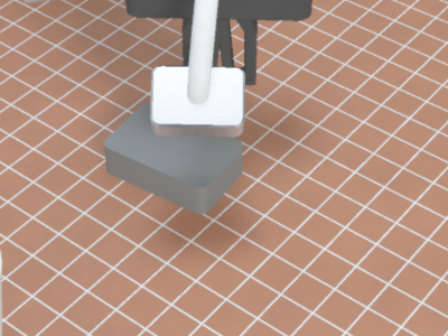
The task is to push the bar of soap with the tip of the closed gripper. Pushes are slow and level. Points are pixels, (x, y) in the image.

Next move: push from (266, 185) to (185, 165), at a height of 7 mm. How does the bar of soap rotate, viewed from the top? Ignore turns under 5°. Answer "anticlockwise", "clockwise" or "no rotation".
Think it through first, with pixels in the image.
In the image, it goes mostly left.
The center of mass is at (173, 157). Projected to the push's height, it's at (174, 163).
The push's line passes through the center of mass.
Pushing left, through the center of mass, slides it with almost no turn.
Answer: no rotation
